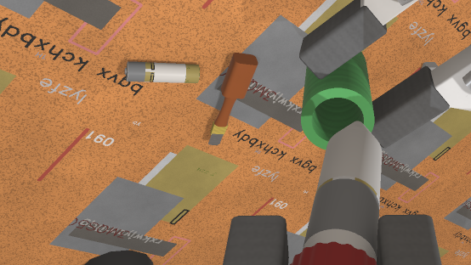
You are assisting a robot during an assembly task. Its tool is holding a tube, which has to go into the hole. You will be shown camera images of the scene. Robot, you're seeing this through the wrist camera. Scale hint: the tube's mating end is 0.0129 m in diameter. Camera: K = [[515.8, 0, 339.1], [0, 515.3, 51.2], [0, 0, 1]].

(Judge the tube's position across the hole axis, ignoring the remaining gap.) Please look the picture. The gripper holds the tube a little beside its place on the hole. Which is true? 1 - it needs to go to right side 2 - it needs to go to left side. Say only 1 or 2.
2
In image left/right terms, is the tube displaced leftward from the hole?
No
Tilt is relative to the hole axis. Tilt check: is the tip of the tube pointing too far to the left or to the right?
right
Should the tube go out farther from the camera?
Yes
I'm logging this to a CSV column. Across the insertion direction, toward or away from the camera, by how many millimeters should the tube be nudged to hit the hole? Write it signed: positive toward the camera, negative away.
-1.6
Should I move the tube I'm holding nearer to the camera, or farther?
I should move it farther.
